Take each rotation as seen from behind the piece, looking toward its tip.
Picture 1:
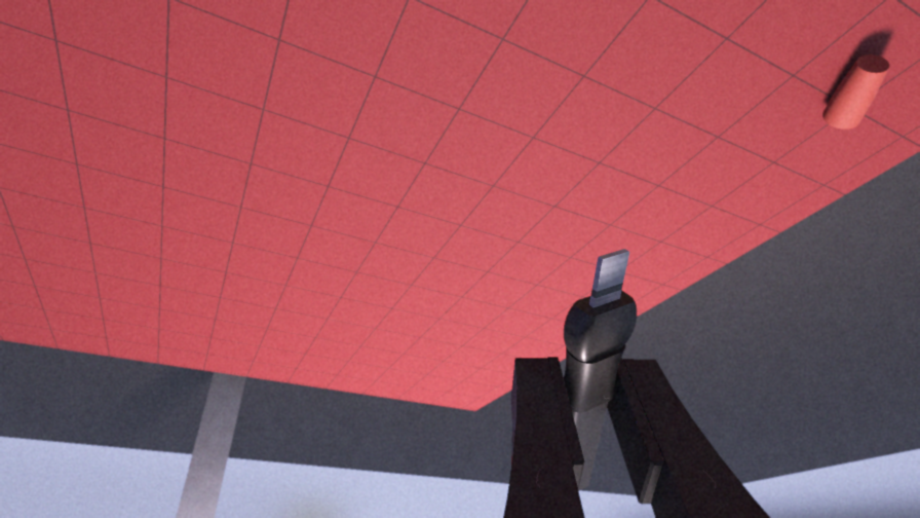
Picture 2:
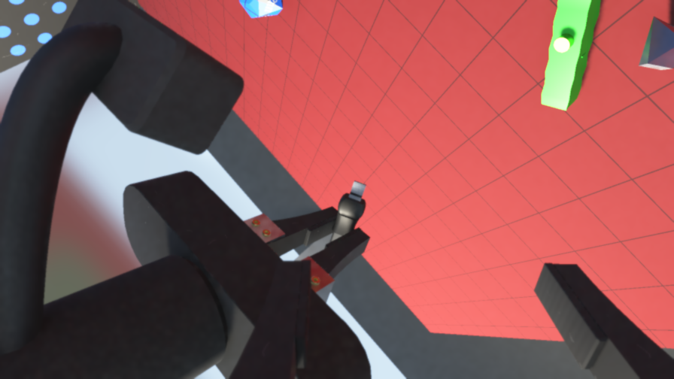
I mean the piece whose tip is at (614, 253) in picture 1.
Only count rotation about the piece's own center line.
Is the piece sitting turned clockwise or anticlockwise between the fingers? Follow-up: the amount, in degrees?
29° clockwise

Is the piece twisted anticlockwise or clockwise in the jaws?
Clockwise

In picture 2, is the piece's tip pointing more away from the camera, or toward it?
Toward
